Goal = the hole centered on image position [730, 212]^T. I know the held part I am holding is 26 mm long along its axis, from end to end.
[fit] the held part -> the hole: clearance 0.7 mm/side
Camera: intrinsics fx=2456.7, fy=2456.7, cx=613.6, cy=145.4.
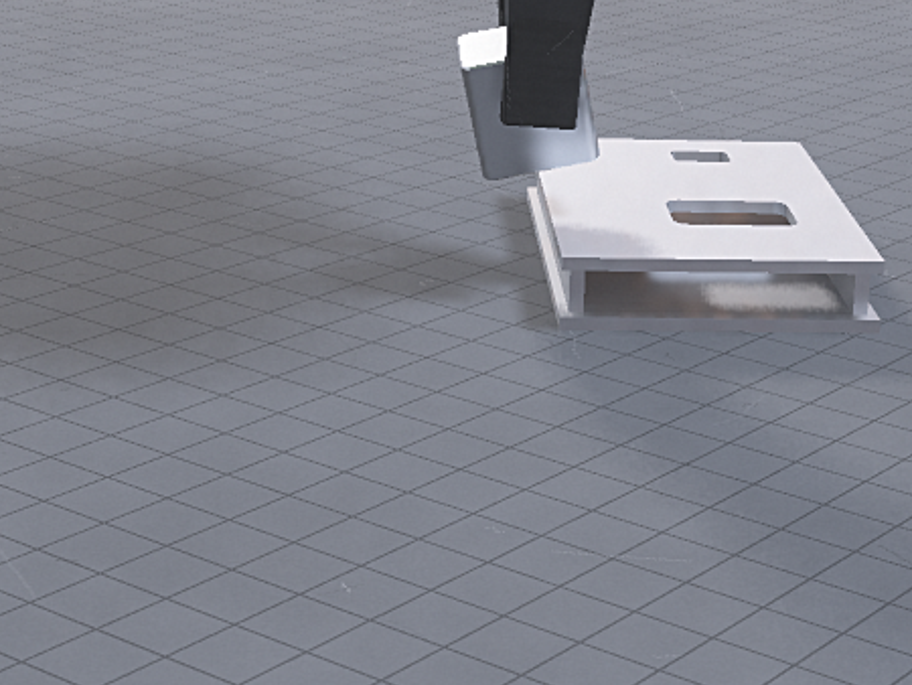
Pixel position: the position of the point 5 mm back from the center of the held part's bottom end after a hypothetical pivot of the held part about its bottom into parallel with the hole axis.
(540, 130)
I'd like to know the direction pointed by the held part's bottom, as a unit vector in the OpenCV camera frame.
[0.16, 0.89, 0.44]
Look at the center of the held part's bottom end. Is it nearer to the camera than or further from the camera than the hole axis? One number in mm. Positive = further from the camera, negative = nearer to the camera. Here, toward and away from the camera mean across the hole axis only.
-2
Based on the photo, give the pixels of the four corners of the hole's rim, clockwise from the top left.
(663, 199), (784, 201), (800, 226), (674, 224)
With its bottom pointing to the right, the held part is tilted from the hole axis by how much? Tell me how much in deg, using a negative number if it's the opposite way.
+11
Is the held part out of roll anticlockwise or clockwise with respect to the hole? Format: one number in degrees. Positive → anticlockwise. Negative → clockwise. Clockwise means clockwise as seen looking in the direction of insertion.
0
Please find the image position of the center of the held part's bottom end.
(539, 153)
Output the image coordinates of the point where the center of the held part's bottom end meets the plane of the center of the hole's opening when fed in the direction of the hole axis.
(537, 205)
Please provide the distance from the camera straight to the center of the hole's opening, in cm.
52.4 cm
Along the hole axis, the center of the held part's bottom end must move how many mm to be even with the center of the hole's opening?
11 mm
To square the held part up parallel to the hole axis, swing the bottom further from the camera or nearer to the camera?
Nearer
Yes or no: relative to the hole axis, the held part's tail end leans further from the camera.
No
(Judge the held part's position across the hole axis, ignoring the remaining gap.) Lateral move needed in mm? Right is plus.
41 mm
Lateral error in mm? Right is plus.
-41 mm
